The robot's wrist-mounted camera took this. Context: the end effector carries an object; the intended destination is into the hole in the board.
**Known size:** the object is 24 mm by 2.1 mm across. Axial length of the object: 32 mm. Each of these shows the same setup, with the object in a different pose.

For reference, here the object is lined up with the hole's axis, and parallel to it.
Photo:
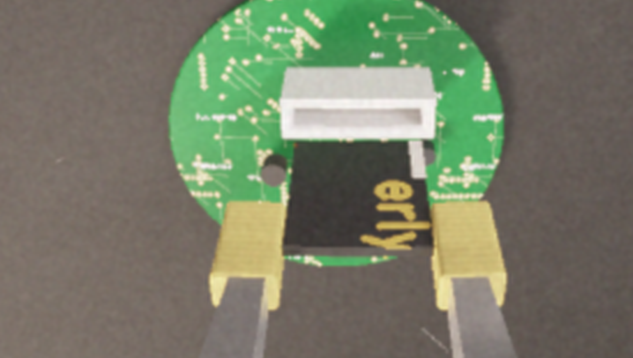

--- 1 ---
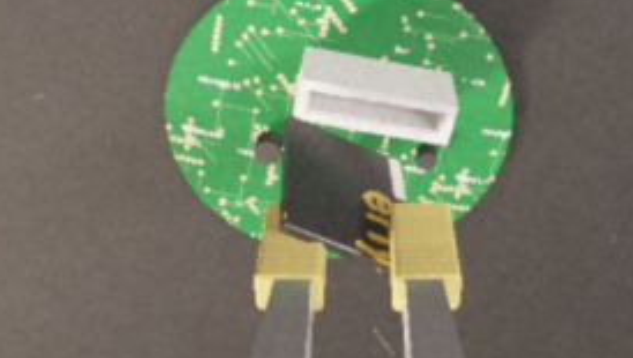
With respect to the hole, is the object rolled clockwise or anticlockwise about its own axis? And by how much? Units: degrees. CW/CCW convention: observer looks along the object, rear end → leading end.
18° clockwise
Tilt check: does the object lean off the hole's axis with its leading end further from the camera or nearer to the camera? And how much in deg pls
1° nearer
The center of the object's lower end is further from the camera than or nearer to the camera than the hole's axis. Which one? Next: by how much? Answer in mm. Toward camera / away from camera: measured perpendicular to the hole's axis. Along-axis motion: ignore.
3.3 mm further
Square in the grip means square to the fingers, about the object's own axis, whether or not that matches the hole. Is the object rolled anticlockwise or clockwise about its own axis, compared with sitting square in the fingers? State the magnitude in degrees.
30° clockwise

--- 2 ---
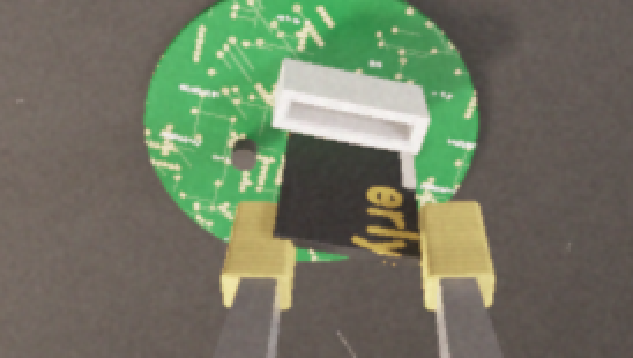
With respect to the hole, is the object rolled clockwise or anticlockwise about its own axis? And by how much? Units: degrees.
3° anticlockwise
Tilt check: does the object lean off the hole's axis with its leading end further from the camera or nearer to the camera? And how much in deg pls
1° further
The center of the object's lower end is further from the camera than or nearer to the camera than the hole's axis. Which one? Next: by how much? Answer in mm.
1.8 mm nearer
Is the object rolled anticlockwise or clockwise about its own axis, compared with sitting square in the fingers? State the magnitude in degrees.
12° clockwise

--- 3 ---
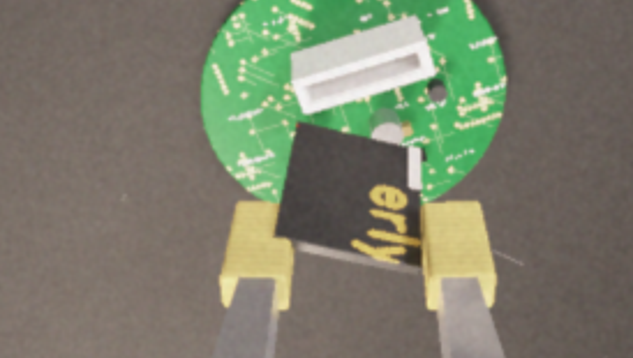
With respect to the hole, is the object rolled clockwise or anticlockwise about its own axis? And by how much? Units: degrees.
31° clockwise
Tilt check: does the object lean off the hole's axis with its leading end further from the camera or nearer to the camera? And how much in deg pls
2° nearer
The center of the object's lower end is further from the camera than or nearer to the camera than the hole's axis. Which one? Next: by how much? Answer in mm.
3.2 mm nearer
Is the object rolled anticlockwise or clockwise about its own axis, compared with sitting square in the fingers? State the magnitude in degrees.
14° clockwise

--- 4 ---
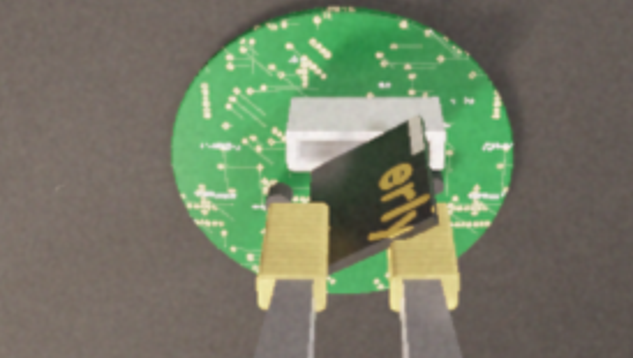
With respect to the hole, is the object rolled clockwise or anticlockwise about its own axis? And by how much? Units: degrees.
32° anticlockwise
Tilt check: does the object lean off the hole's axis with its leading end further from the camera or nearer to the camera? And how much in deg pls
0°
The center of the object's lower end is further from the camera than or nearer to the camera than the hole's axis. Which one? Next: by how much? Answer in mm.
3.9 mm nearer
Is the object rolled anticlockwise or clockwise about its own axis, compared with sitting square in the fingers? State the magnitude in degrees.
32° anticlockwise
